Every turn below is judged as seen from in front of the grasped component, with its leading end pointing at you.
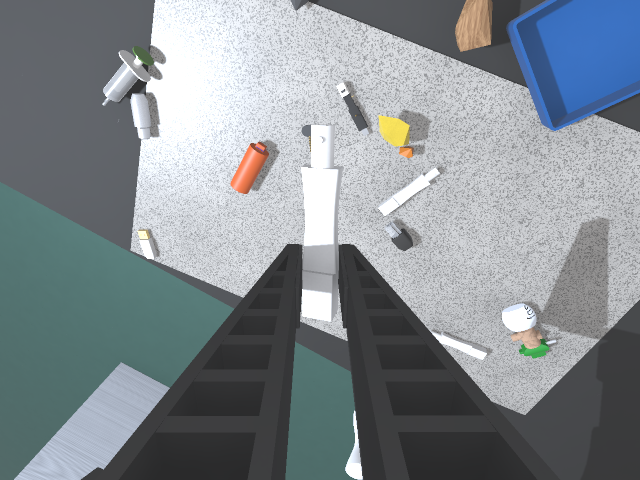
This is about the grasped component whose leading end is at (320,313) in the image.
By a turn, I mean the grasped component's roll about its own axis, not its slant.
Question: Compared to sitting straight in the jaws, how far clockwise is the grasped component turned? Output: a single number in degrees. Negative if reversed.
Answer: -18
